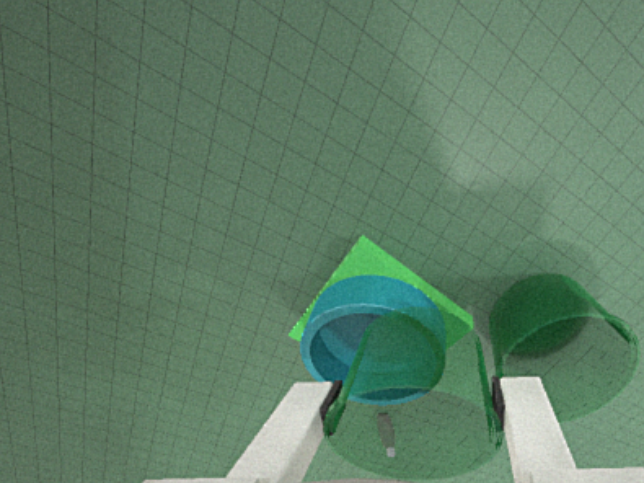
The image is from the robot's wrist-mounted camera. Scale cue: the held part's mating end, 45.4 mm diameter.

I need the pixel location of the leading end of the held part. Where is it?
(422, 354)
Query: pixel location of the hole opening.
(374, 362)
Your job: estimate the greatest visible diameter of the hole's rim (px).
128 px
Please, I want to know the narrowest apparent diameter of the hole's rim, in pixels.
85 px
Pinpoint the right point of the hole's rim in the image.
(435, 370)
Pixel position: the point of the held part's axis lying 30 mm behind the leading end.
(416, 422)
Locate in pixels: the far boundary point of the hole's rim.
(371, 400)
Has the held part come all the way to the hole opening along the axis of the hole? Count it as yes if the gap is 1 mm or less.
yes
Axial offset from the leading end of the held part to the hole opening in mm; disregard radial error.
1 mm
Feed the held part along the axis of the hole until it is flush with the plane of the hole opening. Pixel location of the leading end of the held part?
(422, 353)
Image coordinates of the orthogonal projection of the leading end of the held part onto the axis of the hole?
(374, 363)
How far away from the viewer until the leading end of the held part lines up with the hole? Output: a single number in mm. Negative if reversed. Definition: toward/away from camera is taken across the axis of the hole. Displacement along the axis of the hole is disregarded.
8
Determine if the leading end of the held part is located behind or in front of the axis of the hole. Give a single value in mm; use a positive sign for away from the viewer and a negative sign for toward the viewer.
-8
